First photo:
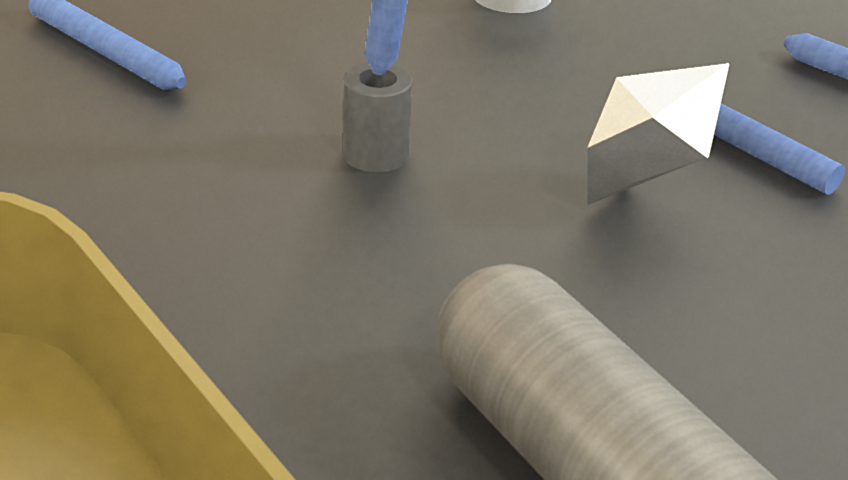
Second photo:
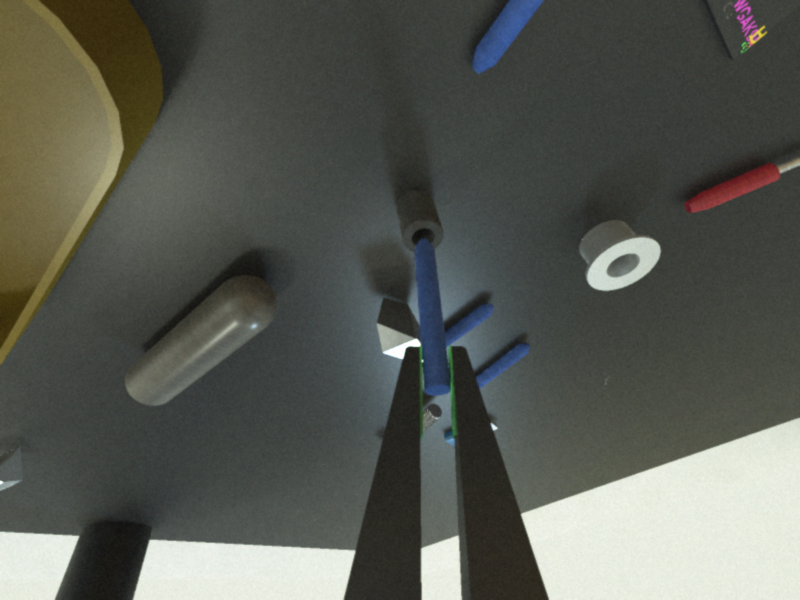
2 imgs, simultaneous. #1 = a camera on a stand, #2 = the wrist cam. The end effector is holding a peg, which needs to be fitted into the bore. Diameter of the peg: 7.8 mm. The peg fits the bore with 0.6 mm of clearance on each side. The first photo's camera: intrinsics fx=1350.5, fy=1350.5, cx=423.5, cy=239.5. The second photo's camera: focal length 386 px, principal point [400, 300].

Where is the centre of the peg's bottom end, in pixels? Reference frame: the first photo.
[378, 71]
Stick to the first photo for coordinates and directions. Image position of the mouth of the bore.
[377, 78]
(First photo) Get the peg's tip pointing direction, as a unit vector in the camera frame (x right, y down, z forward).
[-0.16, 0.74, 0.66]
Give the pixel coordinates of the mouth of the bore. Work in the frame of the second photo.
[423, 237]
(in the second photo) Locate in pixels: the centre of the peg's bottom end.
[423, 241]
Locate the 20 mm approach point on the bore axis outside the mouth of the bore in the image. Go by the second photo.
[432, 273]
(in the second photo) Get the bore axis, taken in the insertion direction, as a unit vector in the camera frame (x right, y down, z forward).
[-0.11, -0.73, 0.68]
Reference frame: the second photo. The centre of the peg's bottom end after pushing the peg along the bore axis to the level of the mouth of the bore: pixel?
[422, 237]
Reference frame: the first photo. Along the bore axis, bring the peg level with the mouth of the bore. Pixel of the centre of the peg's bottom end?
[378, 78]
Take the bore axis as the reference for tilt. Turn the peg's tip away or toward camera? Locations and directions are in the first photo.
toward
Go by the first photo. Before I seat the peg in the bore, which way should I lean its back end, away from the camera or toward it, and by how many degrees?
Away from the camera, by 5.5 degrees.
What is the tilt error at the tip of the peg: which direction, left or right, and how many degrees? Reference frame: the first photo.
Left, 6.3°
